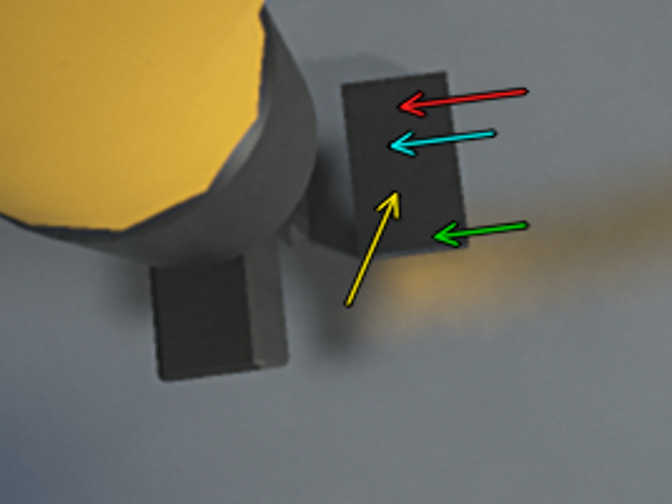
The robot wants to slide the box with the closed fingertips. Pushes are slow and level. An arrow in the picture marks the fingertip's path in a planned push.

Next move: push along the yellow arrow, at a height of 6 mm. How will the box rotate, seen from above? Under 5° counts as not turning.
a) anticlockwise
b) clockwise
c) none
c
